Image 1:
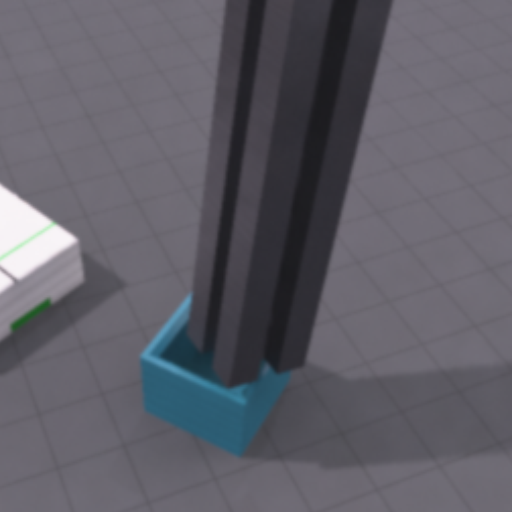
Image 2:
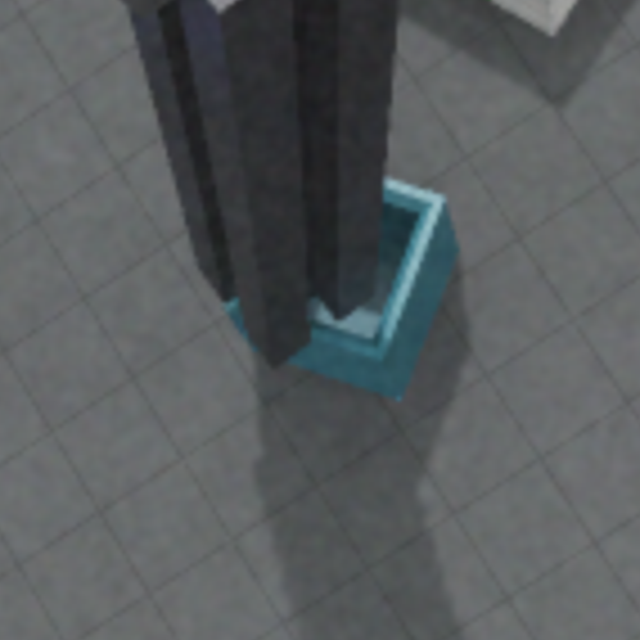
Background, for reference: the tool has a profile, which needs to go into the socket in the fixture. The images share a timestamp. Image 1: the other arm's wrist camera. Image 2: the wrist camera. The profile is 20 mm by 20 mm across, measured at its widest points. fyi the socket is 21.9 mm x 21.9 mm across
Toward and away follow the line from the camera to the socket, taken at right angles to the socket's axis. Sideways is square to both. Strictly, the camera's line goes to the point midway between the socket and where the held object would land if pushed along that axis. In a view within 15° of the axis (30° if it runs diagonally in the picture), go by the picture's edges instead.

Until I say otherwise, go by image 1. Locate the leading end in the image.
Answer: (244, 350)
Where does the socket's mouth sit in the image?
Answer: (219, 340)
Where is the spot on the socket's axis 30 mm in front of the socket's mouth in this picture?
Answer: (223, 251)
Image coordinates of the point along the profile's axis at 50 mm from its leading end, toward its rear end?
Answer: (278, 158)
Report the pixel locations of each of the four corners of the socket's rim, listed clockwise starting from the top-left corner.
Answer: (203, 295), (280, 327), (238, 389), (157, 352)
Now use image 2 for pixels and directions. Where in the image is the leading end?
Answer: (286, 282)
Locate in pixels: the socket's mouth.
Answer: (332, 252)
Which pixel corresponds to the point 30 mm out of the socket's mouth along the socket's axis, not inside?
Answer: (295, 173)
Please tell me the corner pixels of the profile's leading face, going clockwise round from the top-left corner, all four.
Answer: (197, 267), (299, 194), (375, 296), (273, 370)
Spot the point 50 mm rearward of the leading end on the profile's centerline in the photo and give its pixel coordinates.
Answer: (275, 167)
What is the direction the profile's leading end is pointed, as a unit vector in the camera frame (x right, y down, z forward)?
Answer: [-0.04, 0.01, 1.00]
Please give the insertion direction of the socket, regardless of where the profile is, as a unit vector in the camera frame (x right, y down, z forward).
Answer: [0.14, 0.08, 0.99]
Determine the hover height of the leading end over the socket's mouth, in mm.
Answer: 5.2 mm
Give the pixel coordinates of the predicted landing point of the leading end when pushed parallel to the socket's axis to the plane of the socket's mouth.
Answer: (293, 293)
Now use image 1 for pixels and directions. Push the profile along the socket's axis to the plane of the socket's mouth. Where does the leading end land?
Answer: (243, 364)
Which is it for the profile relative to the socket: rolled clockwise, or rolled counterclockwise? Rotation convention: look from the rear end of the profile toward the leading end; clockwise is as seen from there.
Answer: clockwise
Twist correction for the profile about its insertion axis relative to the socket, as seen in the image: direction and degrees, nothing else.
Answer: counterclockwise 33°
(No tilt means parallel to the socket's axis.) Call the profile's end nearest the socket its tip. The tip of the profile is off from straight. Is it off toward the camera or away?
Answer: toward
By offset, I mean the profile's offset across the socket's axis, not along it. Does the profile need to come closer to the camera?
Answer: No.
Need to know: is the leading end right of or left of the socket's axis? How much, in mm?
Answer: right, 6.0 mm
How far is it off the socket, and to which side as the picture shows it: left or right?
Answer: 6.0 mm to the right
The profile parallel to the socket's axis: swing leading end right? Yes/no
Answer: yes
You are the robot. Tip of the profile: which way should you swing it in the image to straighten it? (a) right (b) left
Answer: a
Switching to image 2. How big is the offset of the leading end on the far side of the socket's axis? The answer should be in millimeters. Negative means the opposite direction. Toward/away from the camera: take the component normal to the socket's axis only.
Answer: -2.9
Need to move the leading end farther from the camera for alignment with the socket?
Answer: yes
